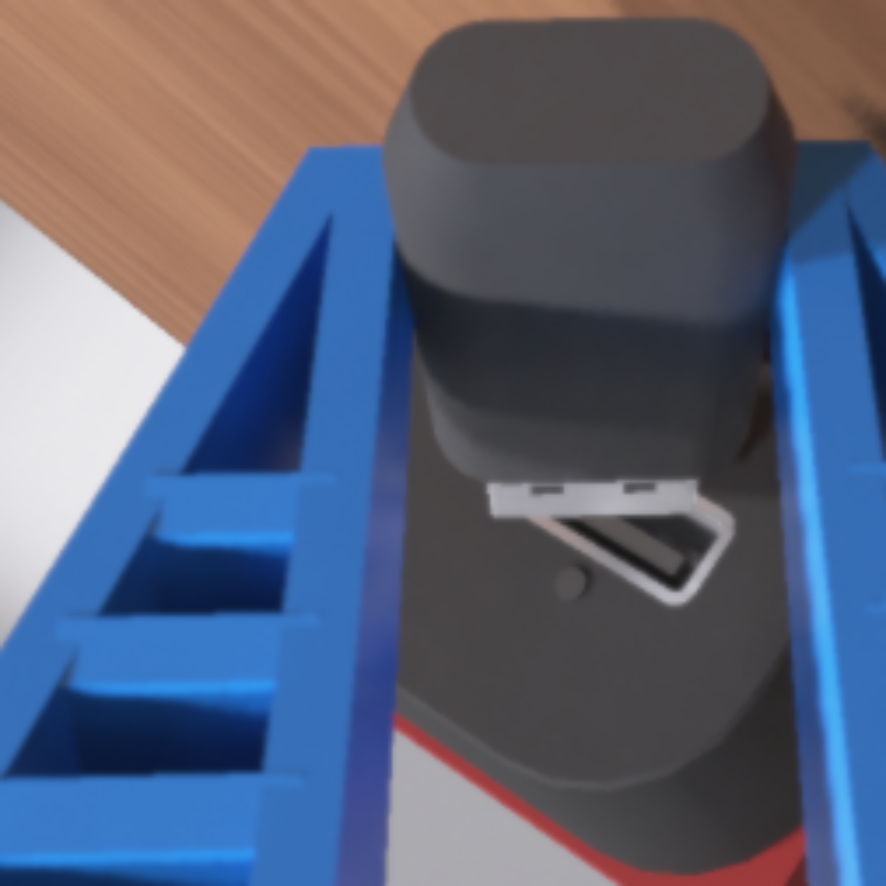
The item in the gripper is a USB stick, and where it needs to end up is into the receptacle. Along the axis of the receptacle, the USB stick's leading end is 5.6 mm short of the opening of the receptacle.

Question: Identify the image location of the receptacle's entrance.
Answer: (622, 512)
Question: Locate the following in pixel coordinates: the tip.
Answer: (593, 479)
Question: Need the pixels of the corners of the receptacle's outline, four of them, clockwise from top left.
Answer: (568, 433), (726, 525), (679, 596), (521, 500)
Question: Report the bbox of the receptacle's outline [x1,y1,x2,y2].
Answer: [521, 433, 726, 596]
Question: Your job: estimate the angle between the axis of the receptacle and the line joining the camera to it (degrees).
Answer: 28.5°
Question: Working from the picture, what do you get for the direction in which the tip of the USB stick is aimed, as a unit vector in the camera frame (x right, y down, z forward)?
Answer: [-0.03, 0.47, 0.88]
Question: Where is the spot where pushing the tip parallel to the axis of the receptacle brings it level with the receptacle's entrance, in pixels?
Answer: (620, 515)
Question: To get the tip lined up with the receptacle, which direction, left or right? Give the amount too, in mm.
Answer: 0 mm
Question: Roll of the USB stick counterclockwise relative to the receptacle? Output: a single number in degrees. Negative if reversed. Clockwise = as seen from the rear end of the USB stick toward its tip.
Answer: 36.2
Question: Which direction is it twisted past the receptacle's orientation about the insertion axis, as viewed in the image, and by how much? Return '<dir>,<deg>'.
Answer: counterclockwise,36.2
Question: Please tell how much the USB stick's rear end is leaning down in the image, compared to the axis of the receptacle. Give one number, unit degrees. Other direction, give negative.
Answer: 7.4
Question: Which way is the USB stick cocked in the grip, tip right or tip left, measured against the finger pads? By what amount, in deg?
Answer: 0.0°
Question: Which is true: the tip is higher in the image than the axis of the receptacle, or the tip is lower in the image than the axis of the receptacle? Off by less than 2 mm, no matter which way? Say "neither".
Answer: neither
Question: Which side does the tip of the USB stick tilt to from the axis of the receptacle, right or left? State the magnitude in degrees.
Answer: left, 17.1°
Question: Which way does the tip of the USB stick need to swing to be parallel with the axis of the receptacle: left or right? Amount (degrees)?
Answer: right, 17.1°
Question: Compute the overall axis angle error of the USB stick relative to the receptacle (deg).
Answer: 18.7°
